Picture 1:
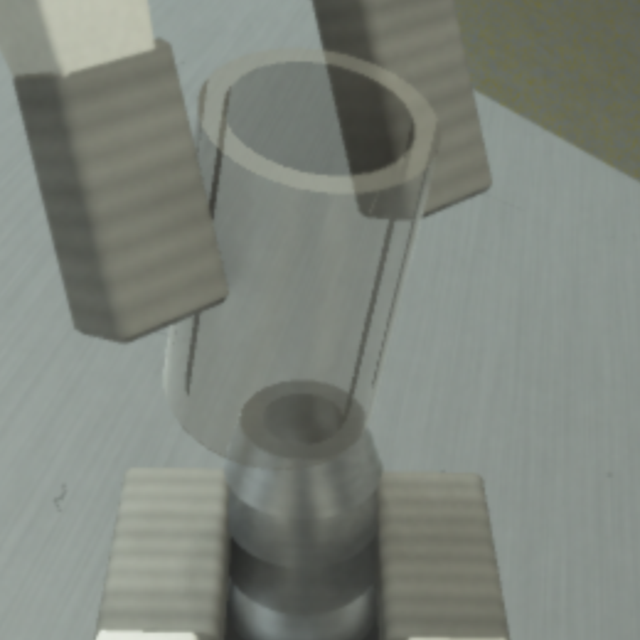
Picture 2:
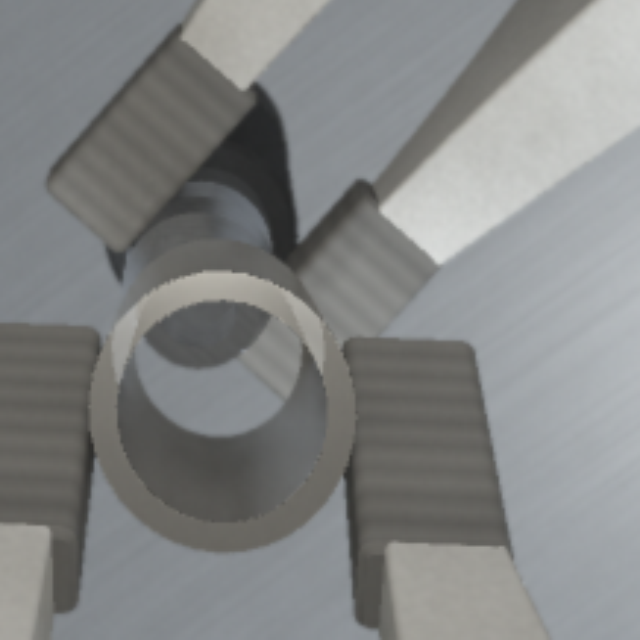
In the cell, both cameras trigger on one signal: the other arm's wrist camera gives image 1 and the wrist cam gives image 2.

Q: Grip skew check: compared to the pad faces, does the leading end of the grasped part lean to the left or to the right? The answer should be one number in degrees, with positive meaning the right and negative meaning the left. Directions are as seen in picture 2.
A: -0.8
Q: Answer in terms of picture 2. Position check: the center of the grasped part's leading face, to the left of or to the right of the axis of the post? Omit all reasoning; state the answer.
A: right
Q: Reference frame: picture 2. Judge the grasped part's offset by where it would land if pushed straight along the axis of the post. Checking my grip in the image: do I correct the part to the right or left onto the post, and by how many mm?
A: Left, 1.7 mm
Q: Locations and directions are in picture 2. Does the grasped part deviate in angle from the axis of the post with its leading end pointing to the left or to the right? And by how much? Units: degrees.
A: left, 0.4 degrees
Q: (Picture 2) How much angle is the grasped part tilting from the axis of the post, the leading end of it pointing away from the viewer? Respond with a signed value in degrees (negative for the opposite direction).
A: 13.1
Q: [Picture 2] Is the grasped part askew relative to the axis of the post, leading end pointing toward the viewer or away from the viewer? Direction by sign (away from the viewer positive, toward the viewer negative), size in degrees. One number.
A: 13.1
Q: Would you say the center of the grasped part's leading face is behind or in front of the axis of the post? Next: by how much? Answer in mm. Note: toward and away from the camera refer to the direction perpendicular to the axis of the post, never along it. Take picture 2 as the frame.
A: behind, 2.2 mm
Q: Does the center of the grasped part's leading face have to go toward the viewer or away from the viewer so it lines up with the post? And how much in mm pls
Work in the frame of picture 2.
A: toward, 2.2 mm
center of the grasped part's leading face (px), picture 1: (268, 387)
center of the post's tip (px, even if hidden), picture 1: (302, 418)
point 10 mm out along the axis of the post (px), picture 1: (303, 310)
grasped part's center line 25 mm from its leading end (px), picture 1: (316, 132)
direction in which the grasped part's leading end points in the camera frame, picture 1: [-0.13, 0.83, 0.55]
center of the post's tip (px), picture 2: (197, 308)
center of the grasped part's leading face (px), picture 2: (217, 347)
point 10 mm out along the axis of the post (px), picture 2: (195, 356)
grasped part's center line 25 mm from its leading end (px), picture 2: (221, 405)
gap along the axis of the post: 2.4 mm
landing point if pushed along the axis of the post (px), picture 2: (217, 336)
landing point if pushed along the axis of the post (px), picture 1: (268, 412)
